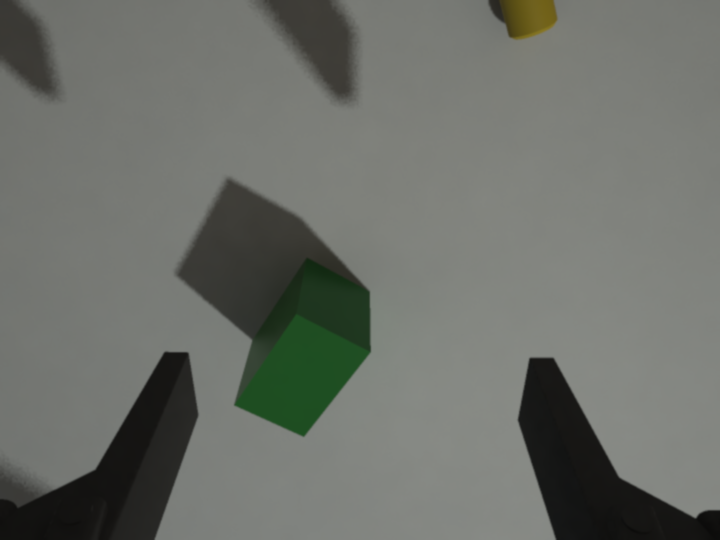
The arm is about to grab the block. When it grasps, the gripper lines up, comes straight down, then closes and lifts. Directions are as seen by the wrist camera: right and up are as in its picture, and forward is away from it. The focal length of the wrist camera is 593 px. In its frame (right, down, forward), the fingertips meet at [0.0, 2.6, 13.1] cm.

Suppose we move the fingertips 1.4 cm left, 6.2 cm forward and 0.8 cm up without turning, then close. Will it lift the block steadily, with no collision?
Yes.

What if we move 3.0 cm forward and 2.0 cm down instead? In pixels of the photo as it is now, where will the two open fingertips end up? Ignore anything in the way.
[224, 437] and [492, 441]

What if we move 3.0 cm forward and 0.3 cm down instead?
[224, 374] and [492, 378]

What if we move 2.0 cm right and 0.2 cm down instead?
[283, 393] and [612, 398]

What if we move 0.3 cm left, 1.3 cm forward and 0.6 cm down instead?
[196, 400] and [496, 405]

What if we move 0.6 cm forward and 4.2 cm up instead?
[201, 199] and [515, 204]

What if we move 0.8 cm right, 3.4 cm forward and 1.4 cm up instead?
[255, 312] and [517, 316]

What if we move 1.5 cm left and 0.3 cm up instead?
[128, 370] and [457, 375]

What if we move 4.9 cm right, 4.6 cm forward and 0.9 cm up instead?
[400, 326] and [644, 330]
